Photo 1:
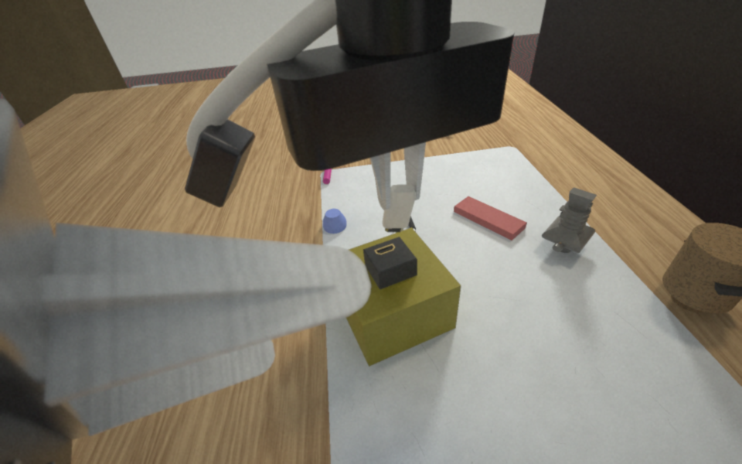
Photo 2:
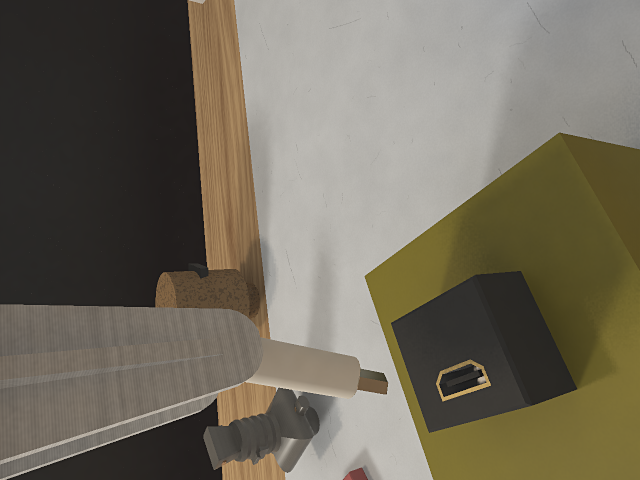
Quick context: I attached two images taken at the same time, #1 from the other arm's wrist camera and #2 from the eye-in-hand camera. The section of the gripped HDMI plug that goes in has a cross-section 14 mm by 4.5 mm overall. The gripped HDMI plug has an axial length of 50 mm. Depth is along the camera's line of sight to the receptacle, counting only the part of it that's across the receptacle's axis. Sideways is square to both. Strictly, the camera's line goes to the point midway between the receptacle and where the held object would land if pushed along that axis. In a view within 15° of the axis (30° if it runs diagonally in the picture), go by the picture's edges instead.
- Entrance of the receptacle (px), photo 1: (385, 249)
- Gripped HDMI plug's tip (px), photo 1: (393, 230)
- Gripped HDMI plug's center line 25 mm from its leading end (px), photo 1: (397, 211)
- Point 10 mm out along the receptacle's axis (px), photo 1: (384, 240)
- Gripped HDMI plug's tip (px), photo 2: (371, 381)
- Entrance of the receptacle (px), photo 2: (460, 379)
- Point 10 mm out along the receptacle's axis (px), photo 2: (432, 387)
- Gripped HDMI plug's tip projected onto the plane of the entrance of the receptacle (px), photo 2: (436, 366)
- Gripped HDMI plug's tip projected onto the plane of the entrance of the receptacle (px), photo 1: (394, 251)
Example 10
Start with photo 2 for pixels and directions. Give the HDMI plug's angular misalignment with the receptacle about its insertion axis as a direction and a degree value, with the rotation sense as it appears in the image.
clockwise 20 deg
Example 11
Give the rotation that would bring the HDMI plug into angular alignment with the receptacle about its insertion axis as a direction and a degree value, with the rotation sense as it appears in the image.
anticlockwise 20 deg
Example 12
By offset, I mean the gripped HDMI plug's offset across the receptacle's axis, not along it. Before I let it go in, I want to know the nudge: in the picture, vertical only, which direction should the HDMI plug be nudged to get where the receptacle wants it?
Down
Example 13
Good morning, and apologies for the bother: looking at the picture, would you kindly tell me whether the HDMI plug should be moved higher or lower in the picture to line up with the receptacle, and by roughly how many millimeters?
Lower, by 4.5 mm
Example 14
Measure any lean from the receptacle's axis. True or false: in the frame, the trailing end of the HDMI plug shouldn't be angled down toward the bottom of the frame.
False
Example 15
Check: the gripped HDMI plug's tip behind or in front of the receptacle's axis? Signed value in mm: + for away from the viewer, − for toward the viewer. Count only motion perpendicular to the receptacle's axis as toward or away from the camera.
6.3
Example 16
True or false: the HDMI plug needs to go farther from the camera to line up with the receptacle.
False
